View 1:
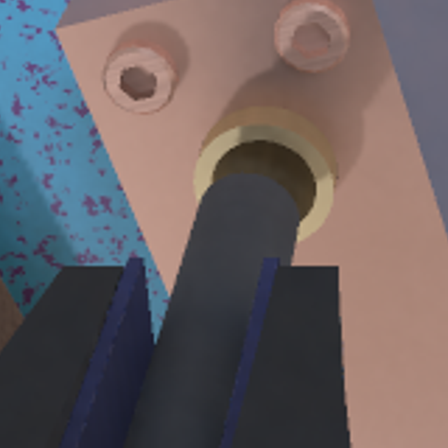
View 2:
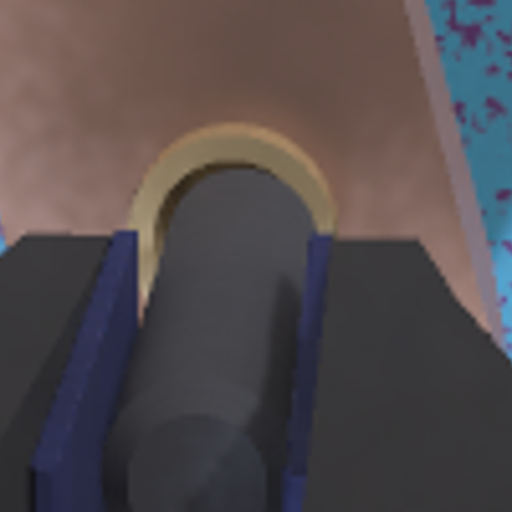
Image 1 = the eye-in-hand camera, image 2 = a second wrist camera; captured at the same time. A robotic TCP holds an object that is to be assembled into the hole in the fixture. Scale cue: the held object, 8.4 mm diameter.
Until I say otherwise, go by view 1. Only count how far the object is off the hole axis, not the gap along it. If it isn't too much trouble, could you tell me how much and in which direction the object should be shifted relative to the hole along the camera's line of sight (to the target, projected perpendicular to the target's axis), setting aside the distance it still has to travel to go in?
0.8 mm toward the camera
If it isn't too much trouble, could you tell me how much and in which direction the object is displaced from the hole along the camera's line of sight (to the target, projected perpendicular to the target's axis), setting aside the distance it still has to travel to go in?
0.8 mm away from the camera
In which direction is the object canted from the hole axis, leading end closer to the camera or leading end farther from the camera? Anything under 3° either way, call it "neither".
neither
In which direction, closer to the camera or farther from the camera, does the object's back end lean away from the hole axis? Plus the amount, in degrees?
closer, 1°
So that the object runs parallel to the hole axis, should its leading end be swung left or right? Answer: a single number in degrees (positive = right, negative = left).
-1
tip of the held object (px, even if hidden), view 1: (250, 211)
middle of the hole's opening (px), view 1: (263, 187)
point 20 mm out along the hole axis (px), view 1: (234, 314)
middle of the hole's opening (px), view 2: (231, 238)
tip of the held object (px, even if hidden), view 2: (243, 239)
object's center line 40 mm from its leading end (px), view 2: (202, 456)
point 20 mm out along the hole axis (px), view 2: (211, 321)
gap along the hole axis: 3.0 mm
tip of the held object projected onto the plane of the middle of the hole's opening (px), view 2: (246, 228)
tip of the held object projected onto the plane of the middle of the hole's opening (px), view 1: (254, 194)
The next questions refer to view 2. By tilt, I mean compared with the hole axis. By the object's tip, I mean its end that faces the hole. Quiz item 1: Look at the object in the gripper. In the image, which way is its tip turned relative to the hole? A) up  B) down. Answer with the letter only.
A
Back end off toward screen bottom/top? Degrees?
Toward screen bottom, 2°
